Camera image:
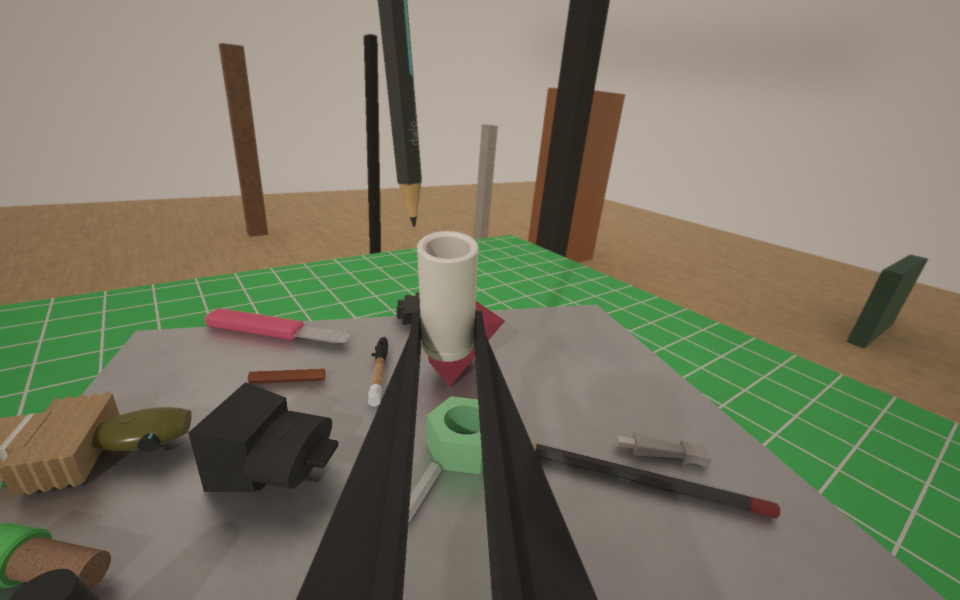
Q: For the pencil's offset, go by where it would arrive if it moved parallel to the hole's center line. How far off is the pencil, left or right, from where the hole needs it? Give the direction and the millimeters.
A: 9.5 mm left

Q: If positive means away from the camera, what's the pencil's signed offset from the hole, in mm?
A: +10.6 mm

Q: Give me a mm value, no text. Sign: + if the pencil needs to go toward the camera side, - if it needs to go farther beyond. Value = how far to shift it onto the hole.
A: 10.6

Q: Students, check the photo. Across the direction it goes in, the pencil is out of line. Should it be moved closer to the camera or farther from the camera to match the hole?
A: Closer

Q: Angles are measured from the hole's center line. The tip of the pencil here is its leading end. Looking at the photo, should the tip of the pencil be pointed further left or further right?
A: It should be pointed further left.

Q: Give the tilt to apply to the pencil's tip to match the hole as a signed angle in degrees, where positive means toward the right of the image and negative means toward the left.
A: -3°

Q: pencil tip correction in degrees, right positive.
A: -3

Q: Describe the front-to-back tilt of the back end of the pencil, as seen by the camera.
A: Leaning away from the camera

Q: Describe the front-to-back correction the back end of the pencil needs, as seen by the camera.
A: Leaning toward the camera
